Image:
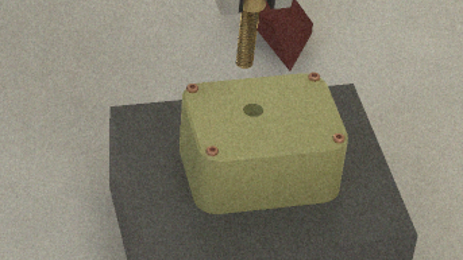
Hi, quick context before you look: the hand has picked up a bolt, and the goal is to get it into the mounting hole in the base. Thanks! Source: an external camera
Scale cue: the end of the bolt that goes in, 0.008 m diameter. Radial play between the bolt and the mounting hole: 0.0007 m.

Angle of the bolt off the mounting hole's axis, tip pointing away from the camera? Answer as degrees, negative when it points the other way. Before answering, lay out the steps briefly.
If it were straight, the bolt would be seen about 52° from end-on
It's seen about 52° from end-on
Its top leans 52 - 52 = 0°
Answer: 0
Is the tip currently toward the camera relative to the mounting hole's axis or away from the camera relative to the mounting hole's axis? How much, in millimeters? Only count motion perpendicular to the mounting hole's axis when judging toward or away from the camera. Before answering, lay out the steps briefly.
Tip at (244, 63), mounting hole at (253, 110)
Gap along the axis ≈ 28.0 mm
Pushed straight in, it lands at (239, 112)
Its miss has a component of 3.6 px toward the camera
Scale that way ≈ 1.42 px/mm
Offset = 3.6 / 1.42 = 2.5 mm
Answer: Toward, 2.5 mm
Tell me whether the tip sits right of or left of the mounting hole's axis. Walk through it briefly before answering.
Tip at (244, 63), mounting hole at (253, 110)
Gap along the axis ≈ 28.0 mm
Pushed straight in, it lands at (239, 112)
Its miss has a component of 13.4 px left
Scale that way ≈ 2.19 px/mm
Offset = 13.4 / 2.19 = 6.1 mm
Answer: Left
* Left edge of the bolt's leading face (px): (235, 62)
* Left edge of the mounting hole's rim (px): (243, 109)
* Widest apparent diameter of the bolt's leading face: 17 px
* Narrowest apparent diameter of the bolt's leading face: 11 px
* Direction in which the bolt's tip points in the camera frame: [-0.06, 0.66, 0.75]
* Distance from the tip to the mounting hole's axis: 6.6 mm
